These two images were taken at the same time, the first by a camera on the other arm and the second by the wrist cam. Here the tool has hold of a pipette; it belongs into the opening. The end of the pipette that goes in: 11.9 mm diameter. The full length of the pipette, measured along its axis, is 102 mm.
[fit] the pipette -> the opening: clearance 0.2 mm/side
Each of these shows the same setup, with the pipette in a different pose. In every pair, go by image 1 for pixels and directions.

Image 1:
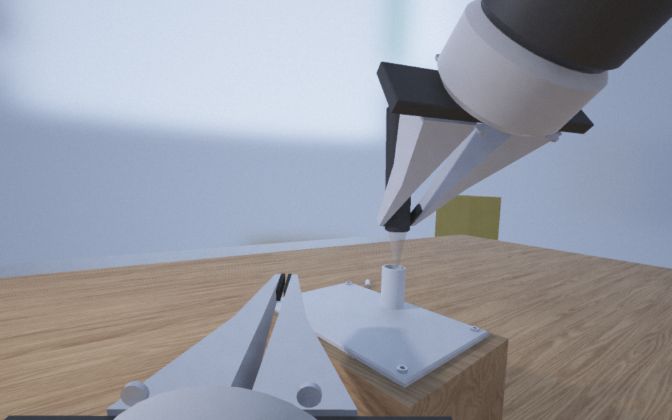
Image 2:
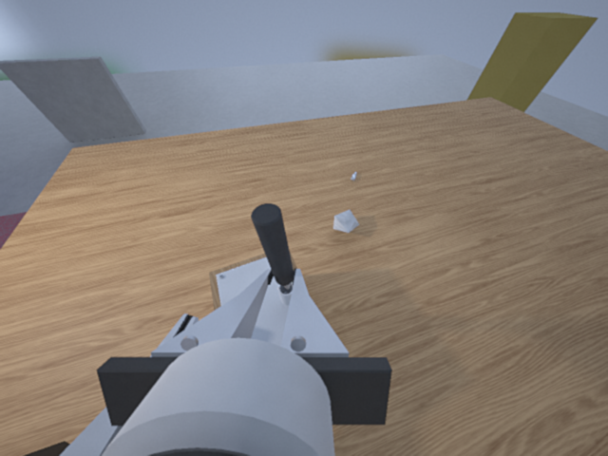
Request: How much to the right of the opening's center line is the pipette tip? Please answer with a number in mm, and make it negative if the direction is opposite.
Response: 1.7
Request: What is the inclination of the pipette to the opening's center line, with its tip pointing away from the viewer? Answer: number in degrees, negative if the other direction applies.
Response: 1
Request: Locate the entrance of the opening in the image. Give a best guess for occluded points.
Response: (394, 266)
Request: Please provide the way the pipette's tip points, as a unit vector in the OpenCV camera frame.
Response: [0.00, 1.00, 0.09]

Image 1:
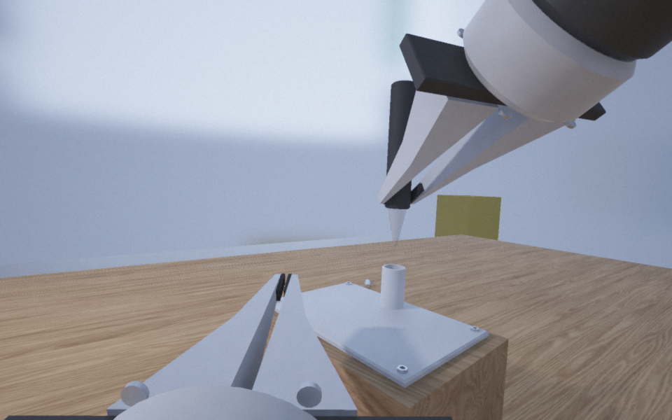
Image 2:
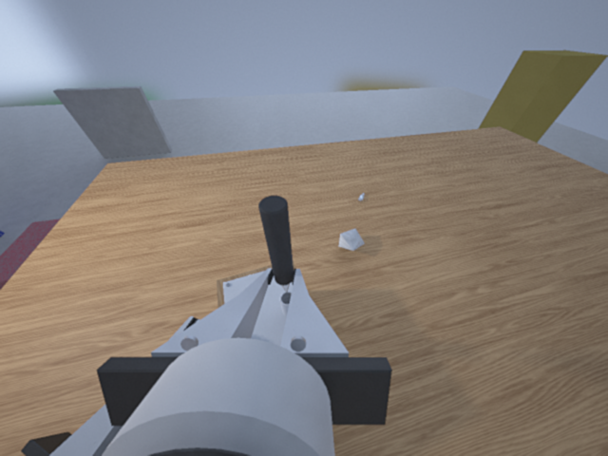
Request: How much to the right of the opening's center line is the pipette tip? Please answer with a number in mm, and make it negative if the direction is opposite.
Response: 0.0
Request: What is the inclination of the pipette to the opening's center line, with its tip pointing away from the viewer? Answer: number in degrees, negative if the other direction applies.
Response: 0
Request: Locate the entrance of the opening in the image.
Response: (394, 266)
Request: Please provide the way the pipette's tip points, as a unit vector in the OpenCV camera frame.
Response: [-0.04, 1.00, 0.07]

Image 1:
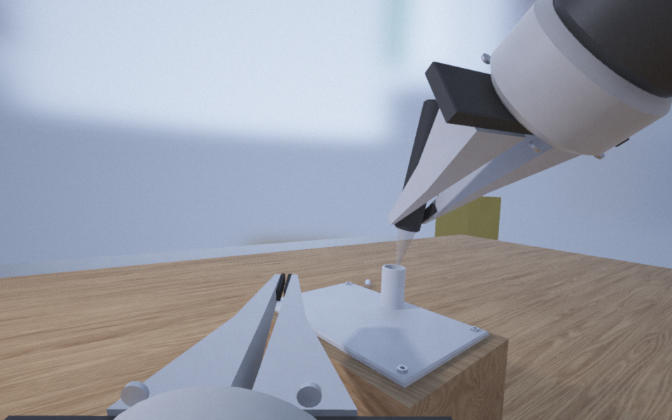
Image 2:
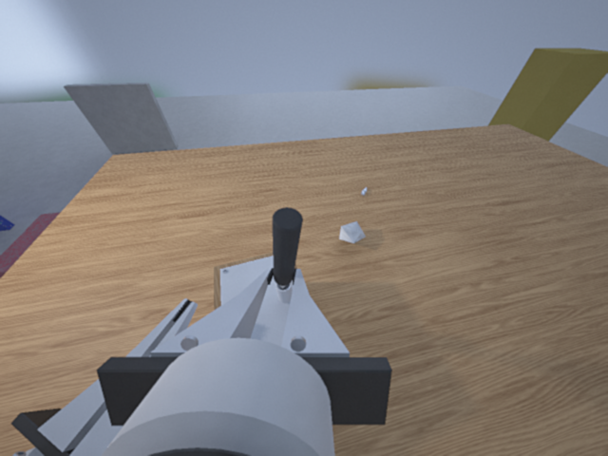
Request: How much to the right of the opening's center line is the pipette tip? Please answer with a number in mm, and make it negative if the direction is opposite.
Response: 2.3
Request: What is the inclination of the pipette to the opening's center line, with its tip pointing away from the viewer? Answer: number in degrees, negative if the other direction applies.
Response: 2
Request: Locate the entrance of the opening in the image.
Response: (394, 266)
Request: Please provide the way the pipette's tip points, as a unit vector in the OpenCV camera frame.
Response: [-0.20, 0.97, 0.14]
